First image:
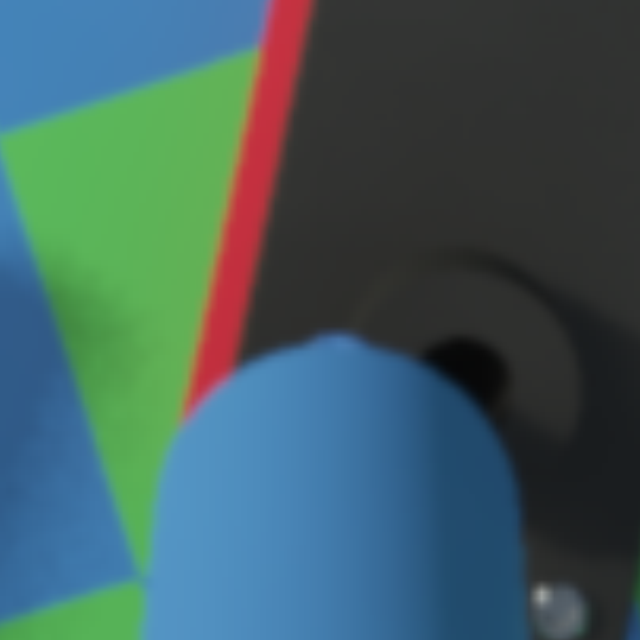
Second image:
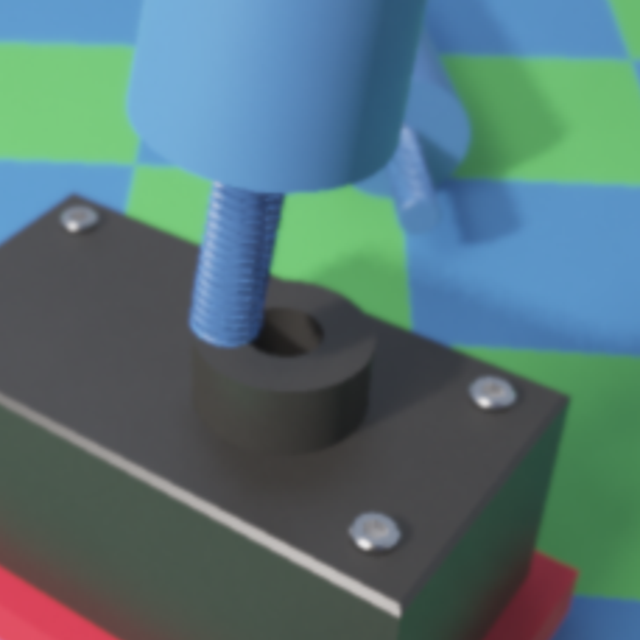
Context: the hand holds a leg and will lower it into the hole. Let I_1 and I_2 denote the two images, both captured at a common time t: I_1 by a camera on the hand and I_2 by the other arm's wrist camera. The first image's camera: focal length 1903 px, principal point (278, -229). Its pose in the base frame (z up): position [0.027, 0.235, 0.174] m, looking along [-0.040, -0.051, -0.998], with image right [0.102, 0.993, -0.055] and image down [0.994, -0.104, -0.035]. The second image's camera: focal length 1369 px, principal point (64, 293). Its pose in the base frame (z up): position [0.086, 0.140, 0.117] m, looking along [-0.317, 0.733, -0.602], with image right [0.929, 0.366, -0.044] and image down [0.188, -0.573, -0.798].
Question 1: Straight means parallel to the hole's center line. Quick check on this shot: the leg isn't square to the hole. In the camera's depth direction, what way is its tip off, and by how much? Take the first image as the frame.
Toward the camera, 7°
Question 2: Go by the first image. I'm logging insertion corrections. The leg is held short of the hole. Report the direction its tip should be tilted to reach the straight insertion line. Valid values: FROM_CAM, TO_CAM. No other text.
FROM_CAM
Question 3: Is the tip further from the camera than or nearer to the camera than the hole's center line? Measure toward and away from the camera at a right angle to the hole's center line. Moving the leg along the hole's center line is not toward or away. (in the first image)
Nearer
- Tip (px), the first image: (338, 376)
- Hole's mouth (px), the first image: (461, 388)
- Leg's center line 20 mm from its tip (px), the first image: (336, 516)
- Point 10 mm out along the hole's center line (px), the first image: (468, 433)
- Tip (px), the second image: (224, 324)
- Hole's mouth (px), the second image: (283, 331)
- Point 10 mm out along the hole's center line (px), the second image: (289, 241)
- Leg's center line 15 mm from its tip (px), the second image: (251, 177)
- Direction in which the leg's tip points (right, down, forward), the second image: [-0.07, 0.77, 0.63]
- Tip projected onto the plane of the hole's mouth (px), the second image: (222, 380)
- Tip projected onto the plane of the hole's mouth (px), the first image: (340, 351)
